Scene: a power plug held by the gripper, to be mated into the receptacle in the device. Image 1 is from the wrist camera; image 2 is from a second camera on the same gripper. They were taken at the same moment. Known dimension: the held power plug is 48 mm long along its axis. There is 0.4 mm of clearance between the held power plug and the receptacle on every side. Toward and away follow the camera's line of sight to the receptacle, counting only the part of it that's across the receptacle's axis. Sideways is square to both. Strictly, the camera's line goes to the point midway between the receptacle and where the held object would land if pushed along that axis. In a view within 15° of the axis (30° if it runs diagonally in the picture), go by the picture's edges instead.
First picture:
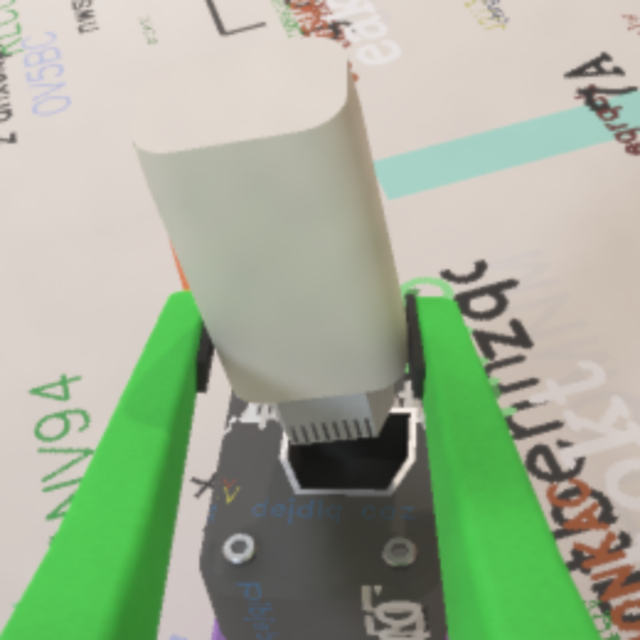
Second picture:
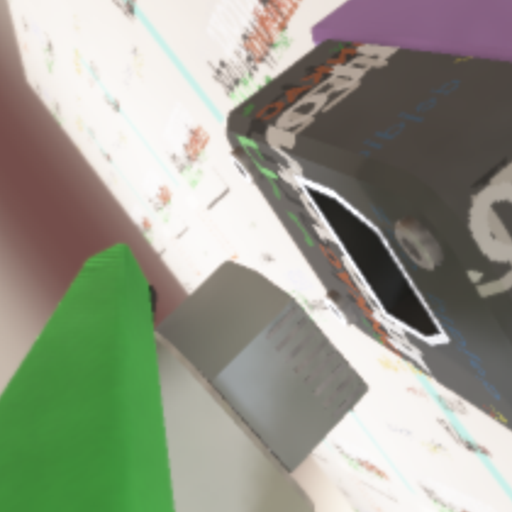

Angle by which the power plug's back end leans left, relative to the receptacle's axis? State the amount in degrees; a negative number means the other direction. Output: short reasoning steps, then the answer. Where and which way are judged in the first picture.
Tip at (334, 402)
30 mm back along its center line: (281, 232)
If it were straight, that would be at (307, 217)
The difference has a component of 27.0 px left
At about 9.34 px/mm, that's 27.0 / 9.34 = 2.9 mm
Its back end leans asin(2.9 / 30) = 6° that way, so its tip points right
Answer: 6

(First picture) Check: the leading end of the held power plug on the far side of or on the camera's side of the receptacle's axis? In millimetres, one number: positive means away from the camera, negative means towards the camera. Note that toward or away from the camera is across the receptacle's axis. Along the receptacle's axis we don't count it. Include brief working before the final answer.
The first picture: tip at (334, 402), receptacle at (347, 450)
The second picture: tip at (304, 329), receptacle at (375, 265)
Let g be the gap along the axis, d the offset away from the first picture's camera, and s the offset to the right in the first picture
s ≈ -0.7 mm
In the first picture it looks 6.1 mm out along the axis: 0.64 g + 0.77 d = 6.1
In the second picture it looks 8.4 mm out along the axis: 0.97 g + 0.22 d - 0.06 s = 8.4
Solving: g = 8.4 mm, d = 0.9 mm
Answer: 0.9

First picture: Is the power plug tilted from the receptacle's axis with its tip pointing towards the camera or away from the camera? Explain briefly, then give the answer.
Tip at (334, 402)
30 mm back along its center line: (281, 232)
If it were straight, that would be at (307, 217)
The difference has a component of 9.2 px towards the camera
At about 5.97 px/mm, that's 9.2 / 5.97 = 1.5 mm
Its back end leans asin(1.5 / 30) = 3° that way, so its tip points away from the camera
Answer: Away

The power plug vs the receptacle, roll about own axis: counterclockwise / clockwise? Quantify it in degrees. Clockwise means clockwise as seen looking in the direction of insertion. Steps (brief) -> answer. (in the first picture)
Across its tip, its midline runs from (276, 409) to (394, 395)
Matched to the receptacle, that would run from (276, 405) to (394, 399)
So it's rolled about 4° counterclockwise
Answer: 4° counterclockwise
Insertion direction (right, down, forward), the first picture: [0.14, 0.68, 0.72]
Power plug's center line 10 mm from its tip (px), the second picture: (223, 412)
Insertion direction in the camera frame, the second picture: [0.78, -0.58, 0.22]
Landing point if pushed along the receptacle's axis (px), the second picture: (376, 270)
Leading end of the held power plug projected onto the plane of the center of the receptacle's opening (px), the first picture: (341, 444)
